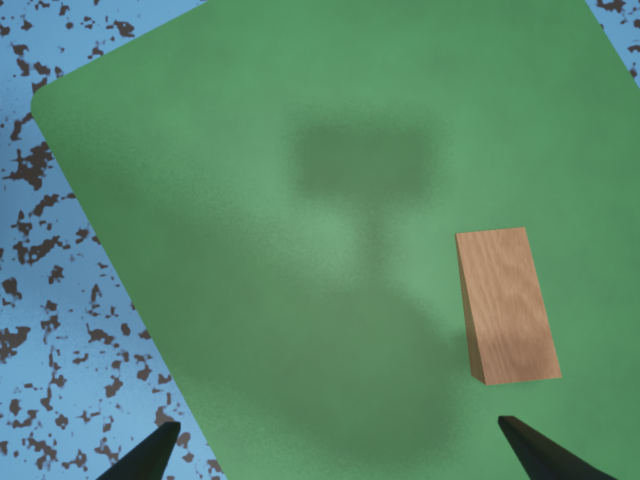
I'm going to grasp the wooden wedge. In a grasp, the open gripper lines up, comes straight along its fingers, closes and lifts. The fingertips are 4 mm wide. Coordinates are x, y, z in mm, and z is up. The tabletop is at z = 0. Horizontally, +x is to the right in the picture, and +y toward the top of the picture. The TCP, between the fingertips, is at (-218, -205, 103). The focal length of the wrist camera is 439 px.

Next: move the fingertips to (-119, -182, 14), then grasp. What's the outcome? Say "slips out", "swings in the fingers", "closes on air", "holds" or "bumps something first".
holds

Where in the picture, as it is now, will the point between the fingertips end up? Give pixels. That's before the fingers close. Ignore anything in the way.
(507, 323)

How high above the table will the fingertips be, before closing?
14 mm

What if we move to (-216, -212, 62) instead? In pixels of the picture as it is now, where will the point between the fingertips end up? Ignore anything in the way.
(337, 407)

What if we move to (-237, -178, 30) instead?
(292, 321)

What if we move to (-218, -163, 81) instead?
(336, 298)

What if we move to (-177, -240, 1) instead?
(400, 424)
